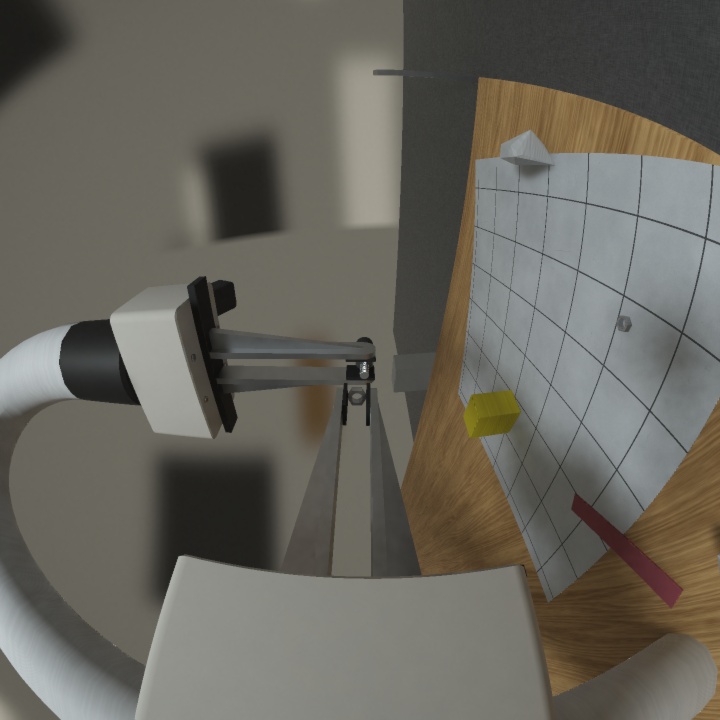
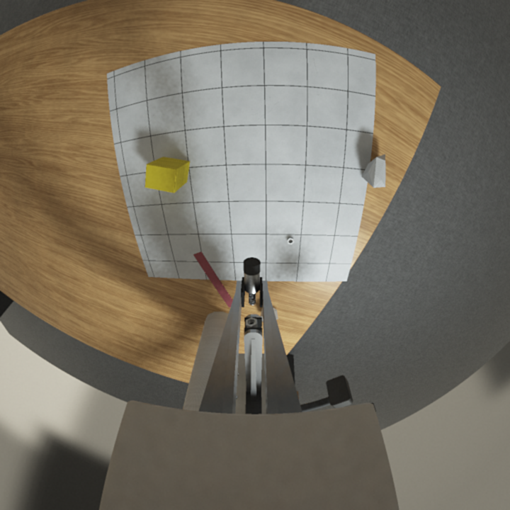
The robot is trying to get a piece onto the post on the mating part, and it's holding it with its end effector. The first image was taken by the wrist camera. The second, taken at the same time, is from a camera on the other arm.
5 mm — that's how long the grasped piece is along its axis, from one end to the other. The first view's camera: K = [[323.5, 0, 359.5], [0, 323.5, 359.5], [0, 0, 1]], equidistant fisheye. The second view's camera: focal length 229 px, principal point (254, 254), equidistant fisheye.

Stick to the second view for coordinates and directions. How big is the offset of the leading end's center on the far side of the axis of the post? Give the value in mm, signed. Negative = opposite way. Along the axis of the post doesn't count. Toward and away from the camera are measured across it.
-4.3
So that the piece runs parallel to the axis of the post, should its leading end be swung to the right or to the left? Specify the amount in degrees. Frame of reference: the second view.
9° right
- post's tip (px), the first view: (364, 375)
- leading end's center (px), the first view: (356, 394)
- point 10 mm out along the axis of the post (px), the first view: (364, 384)
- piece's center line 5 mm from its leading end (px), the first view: (357, 398)
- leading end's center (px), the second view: (251, 321)
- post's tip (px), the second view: (252, 303)
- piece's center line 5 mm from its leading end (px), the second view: (252, 325)
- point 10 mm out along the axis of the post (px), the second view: (252, 311)
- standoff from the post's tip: 18.0 mm
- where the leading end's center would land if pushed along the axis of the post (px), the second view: (250, 306)
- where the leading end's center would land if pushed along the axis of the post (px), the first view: (357, 376)
